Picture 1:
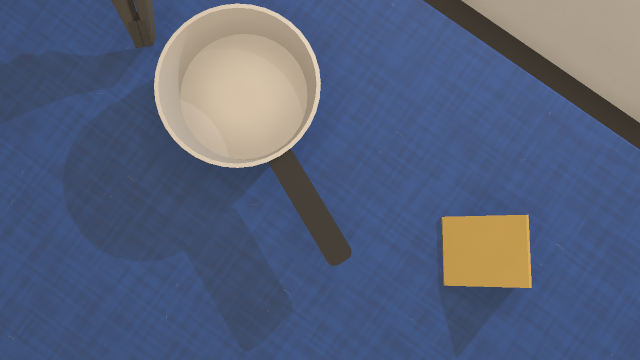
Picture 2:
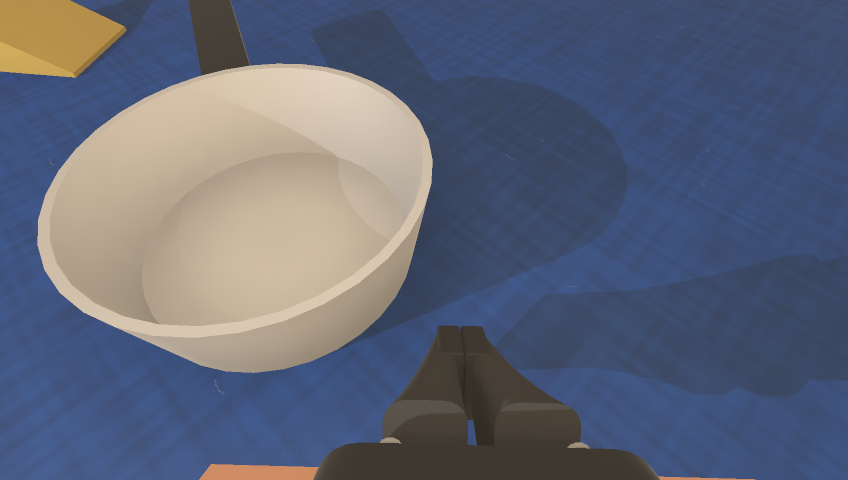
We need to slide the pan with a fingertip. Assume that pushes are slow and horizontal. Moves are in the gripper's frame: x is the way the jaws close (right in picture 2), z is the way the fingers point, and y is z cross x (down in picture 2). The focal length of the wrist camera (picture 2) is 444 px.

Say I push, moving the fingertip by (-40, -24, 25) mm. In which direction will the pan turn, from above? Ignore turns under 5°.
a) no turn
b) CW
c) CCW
a

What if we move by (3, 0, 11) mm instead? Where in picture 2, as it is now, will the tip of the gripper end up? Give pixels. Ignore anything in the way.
(464, 342)

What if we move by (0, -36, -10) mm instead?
(464, 257)

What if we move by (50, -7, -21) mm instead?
(635, 362)
